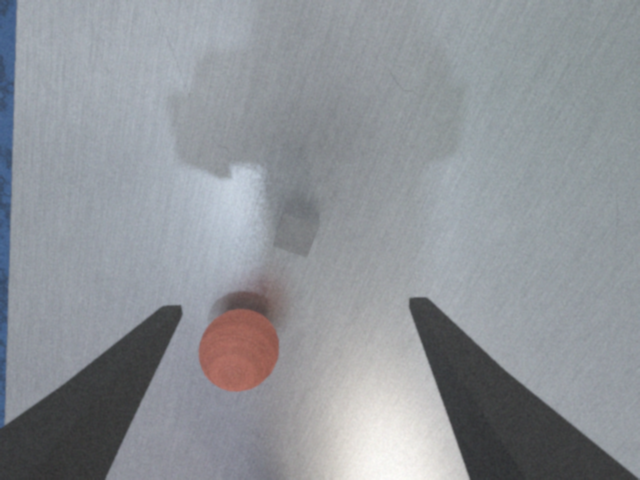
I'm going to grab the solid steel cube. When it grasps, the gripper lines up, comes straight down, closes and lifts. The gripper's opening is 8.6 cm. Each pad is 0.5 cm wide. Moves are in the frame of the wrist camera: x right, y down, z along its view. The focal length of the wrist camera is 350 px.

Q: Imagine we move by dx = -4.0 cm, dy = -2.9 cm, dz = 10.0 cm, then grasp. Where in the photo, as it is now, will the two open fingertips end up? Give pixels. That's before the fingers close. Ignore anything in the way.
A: (181, 236) and (310, 232)

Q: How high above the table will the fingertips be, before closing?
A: 1.1 cm

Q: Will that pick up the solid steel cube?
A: No.

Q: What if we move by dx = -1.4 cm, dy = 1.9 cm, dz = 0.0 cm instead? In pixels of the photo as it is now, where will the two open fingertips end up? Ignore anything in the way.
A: (144, 360) and (371, 353)

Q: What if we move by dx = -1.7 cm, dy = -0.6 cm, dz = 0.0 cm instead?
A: (135, 293) and (362, 286)
